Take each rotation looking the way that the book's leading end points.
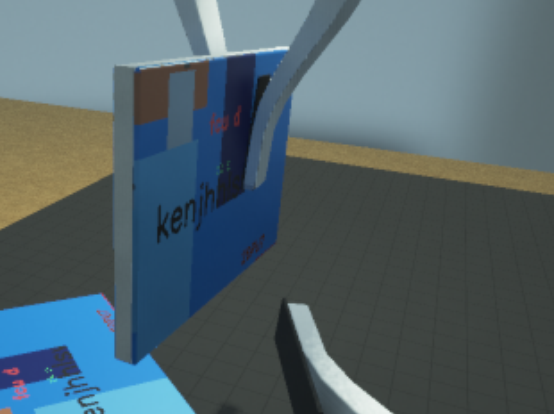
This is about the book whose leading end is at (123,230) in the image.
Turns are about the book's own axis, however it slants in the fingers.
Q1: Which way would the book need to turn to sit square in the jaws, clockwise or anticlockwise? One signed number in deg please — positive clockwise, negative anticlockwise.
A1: -5

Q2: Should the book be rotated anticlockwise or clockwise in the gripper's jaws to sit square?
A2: anticlockwise
